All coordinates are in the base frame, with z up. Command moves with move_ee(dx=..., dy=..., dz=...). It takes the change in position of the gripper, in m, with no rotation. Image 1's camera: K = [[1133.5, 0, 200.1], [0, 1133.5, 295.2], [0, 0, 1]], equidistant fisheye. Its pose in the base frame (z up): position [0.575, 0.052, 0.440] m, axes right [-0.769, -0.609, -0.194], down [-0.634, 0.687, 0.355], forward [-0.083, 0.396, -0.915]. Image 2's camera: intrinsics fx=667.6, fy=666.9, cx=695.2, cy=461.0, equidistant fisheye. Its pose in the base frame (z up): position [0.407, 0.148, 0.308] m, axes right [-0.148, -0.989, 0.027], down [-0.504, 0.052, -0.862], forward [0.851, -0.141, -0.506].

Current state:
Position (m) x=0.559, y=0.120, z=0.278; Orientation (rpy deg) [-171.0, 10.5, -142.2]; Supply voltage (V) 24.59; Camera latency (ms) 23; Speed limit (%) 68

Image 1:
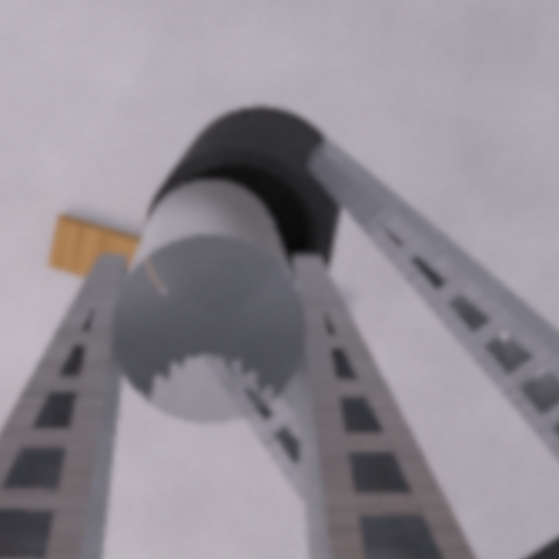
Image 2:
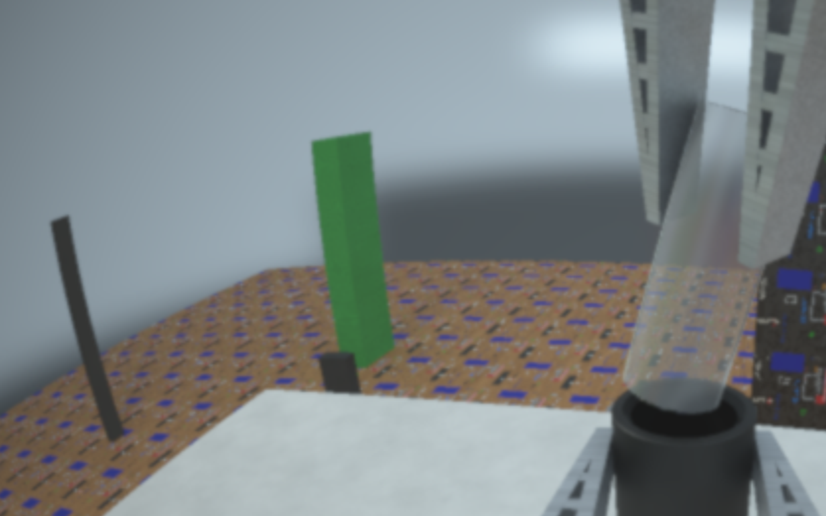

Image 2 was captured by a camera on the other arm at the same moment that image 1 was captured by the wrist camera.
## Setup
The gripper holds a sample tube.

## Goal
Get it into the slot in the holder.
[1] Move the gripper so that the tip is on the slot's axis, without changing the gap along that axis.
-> move_ee(dx=-0.004, dy=-0.003, dz=0.000)
